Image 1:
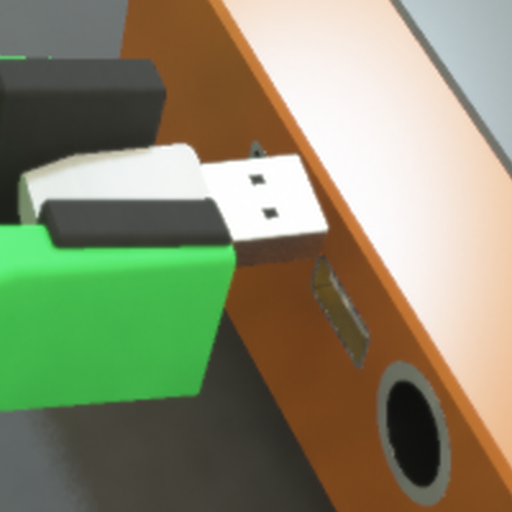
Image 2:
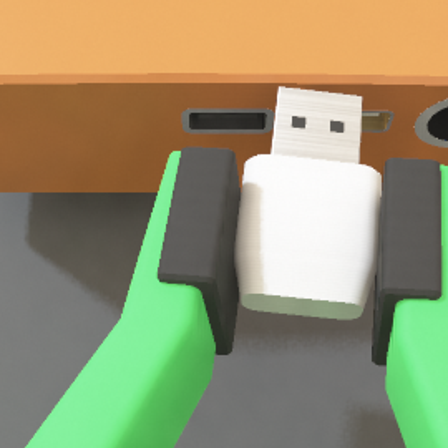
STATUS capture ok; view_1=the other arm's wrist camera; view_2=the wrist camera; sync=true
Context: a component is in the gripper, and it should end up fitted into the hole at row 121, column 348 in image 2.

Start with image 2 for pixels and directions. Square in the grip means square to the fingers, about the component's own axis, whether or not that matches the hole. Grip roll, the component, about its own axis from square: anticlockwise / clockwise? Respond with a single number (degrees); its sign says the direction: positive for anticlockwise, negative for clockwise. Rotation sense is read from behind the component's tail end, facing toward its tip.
-7
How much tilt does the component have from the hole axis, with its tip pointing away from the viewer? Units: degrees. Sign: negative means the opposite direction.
1
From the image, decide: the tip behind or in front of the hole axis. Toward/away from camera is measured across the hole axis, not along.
In front
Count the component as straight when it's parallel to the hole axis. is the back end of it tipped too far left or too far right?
left
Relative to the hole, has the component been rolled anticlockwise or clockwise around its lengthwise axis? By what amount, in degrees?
1 degree anticlockwise
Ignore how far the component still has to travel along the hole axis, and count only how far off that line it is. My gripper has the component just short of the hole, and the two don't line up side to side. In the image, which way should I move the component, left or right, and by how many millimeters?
Right, 4.0 mm
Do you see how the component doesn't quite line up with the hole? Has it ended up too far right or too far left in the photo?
It's ended up too far left.
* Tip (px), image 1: (310, 206)
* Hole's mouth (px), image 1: (340, 310)
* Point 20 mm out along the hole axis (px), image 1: (177, 346)
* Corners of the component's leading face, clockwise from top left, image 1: (298, 153), (329, 229), (322, 259), (291, 183)
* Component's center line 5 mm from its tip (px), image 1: (266, 210)
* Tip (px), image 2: (319, 98)
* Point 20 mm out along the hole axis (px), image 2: (360, 238)
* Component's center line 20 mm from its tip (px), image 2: (308, 226)
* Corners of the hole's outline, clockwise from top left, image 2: (310, 112), (391, 112), (385, 130), (306, 129)
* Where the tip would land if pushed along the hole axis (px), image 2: (317, 79)
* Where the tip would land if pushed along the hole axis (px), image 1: (337, 200)
